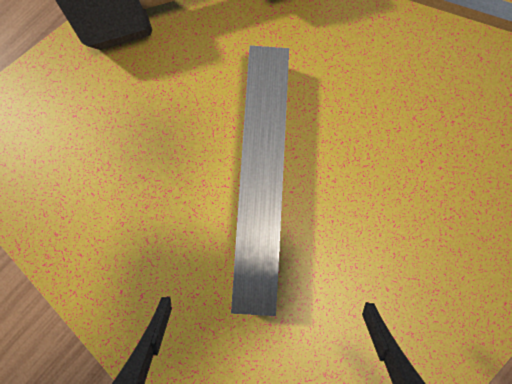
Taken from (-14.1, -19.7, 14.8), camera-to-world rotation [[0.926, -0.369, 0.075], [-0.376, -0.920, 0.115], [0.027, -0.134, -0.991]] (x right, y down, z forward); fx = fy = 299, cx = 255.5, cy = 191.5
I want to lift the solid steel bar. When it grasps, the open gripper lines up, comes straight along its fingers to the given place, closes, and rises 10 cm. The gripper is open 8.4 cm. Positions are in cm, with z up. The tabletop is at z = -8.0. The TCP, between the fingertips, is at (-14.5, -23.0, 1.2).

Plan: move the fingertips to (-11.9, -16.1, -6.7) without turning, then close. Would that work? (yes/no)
yes
